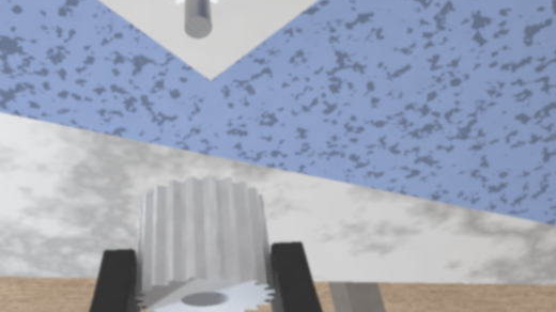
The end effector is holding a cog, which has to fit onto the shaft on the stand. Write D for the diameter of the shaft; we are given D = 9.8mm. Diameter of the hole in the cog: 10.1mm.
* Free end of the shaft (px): [198, 27]
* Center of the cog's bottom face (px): [201, 204]
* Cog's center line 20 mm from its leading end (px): [205, 297]
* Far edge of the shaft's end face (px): [198, 38]
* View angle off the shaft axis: 37°
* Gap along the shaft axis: 69 mm
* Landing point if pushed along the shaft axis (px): [196, 27]
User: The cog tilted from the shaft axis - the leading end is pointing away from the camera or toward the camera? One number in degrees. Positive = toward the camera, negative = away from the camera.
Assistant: 10
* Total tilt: 10°
